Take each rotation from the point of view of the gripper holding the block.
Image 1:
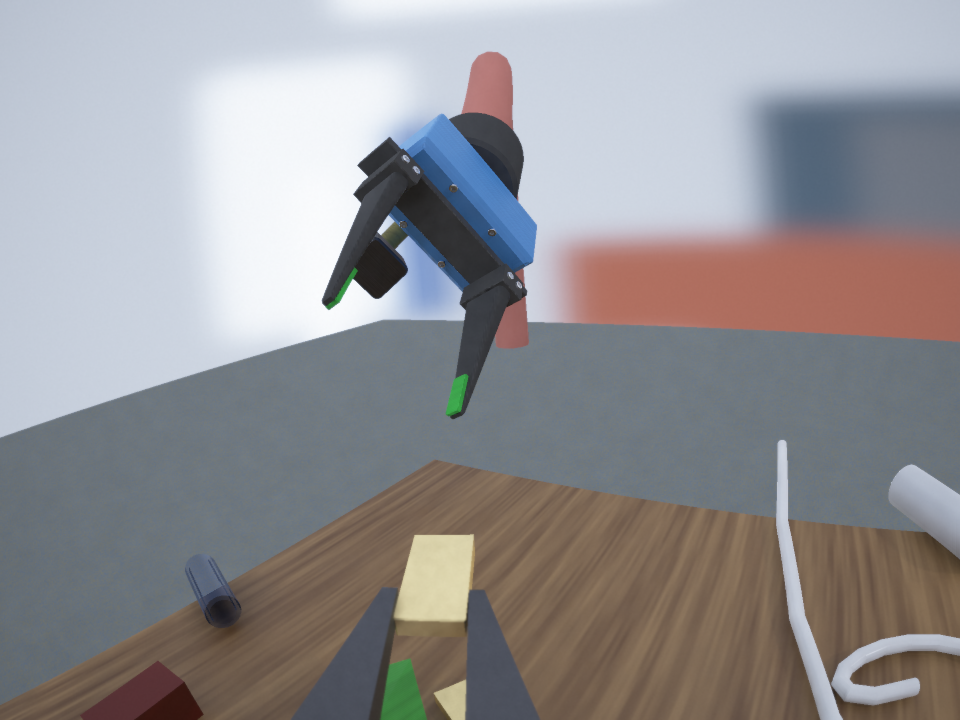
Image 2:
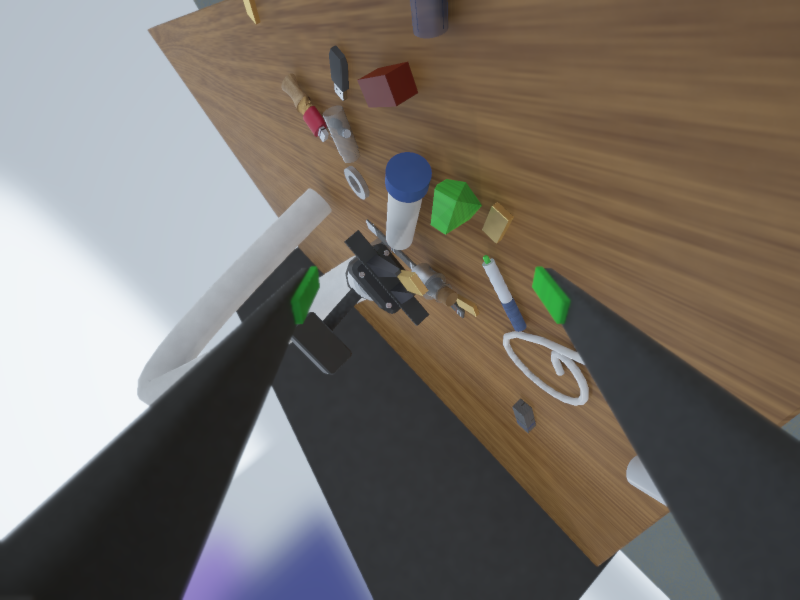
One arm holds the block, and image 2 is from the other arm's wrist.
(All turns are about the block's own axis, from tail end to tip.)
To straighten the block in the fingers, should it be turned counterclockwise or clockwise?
clockwise
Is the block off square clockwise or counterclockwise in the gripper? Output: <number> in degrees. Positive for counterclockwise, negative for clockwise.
3
